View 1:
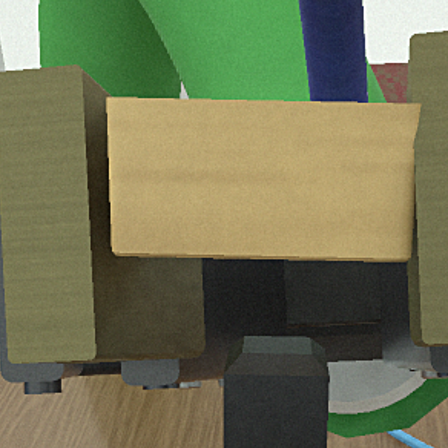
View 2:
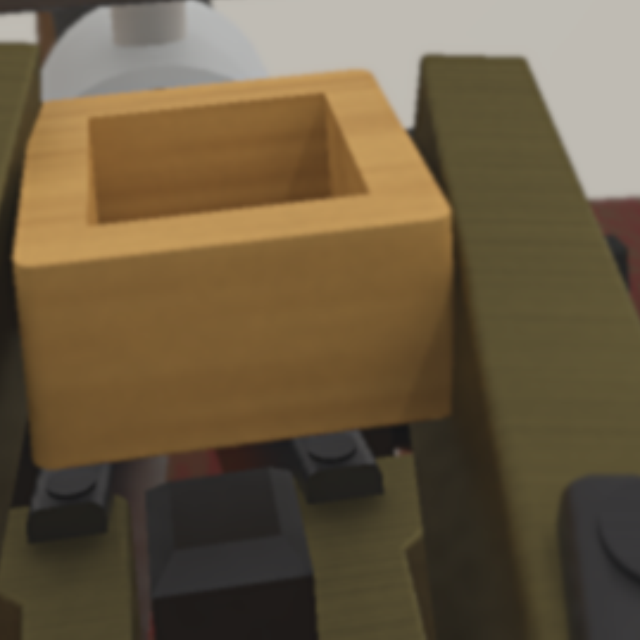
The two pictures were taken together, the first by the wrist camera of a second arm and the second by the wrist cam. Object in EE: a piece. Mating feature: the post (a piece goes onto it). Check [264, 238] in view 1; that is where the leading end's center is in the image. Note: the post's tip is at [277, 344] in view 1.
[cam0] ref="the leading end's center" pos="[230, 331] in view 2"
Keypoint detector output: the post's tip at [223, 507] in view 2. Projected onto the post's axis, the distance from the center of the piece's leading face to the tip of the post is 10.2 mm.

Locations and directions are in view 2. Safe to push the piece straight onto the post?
Yes. It's lined up and straight, so slide it straight on.
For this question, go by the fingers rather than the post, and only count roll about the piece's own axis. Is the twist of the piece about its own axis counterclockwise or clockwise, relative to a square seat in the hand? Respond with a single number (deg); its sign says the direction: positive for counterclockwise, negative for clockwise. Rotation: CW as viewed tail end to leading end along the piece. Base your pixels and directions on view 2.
+6
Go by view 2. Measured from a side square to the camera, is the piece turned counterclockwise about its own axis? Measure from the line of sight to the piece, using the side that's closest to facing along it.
yes
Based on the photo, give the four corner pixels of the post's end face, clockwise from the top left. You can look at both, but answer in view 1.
[244, 335], [309, 337], [312, 354], [242, 352]
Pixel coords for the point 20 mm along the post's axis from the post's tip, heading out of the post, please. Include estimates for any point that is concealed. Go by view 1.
[282, 124]
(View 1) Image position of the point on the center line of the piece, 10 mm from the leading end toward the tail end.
[266, 122]
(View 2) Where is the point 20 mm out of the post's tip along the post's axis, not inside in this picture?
[199, 198]
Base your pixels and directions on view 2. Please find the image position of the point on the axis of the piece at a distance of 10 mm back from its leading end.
[219, 177]
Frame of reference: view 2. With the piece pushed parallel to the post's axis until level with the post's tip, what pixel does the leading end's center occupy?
[242, 482]
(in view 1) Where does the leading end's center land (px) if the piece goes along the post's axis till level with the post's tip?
[262, 349]
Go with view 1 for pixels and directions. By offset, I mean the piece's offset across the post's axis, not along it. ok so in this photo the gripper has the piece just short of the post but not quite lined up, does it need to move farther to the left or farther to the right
farther to the right
